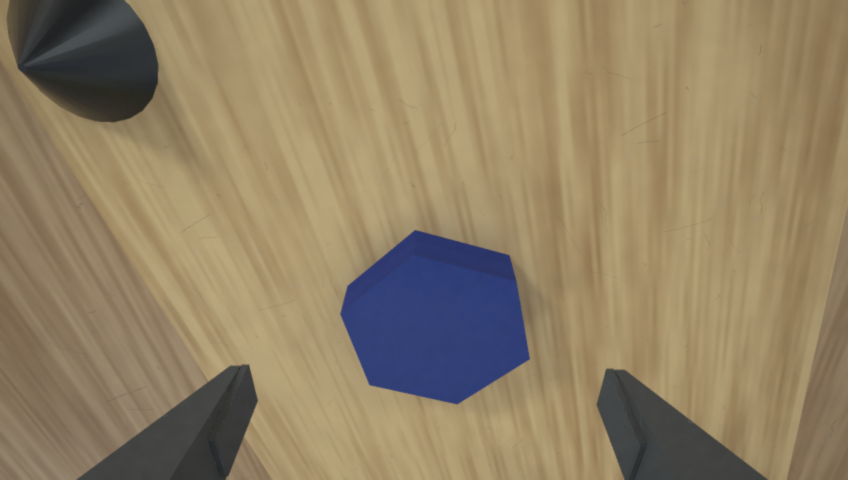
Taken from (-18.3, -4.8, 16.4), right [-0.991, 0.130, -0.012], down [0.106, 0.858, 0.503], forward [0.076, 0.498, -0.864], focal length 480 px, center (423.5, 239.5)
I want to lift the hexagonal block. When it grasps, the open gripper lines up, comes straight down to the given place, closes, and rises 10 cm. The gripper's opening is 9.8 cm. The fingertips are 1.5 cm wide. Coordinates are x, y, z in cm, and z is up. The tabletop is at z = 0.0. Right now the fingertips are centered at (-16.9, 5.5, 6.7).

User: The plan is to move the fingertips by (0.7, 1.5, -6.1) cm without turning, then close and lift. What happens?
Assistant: It's held firmly, and lifts cleanly.

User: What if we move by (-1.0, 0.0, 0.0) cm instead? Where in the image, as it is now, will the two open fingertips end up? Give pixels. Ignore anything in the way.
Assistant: (289, 379) and (638, 383)

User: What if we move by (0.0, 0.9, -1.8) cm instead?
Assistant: (280, 359) and (581, 363)

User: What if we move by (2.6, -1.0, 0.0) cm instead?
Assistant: (151, 363) and (505, 367)
